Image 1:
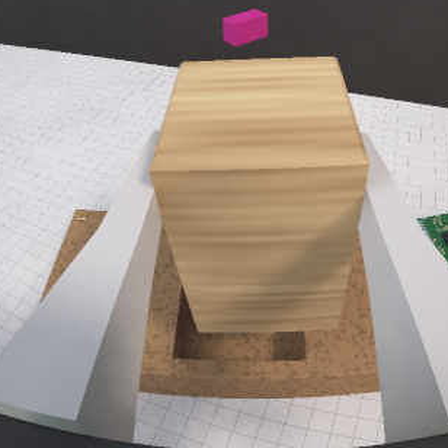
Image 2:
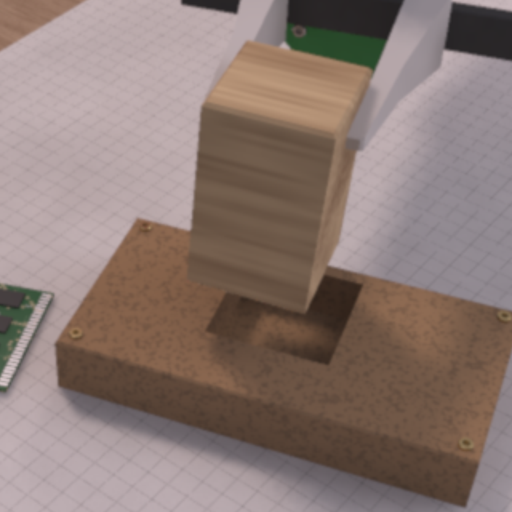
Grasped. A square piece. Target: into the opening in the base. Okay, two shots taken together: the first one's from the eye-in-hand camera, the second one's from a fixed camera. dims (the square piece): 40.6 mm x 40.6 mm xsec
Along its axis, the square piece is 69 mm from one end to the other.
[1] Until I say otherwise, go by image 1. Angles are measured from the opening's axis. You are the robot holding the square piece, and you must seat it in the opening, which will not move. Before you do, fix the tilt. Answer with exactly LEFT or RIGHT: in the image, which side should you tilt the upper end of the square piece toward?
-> RIGHT

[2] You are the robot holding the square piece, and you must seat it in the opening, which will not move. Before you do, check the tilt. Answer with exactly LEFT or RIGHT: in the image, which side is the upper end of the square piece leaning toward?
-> LEFT

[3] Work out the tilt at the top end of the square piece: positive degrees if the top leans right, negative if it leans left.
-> -2°

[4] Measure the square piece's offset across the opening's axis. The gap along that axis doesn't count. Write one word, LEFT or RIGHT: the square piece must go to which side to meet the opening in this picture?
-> LEFT

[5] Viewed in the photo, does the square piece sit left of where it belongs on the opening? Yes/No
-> No

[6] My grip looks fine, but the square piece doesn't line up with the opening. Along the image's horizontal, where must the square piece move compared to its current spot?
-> To the left of it.
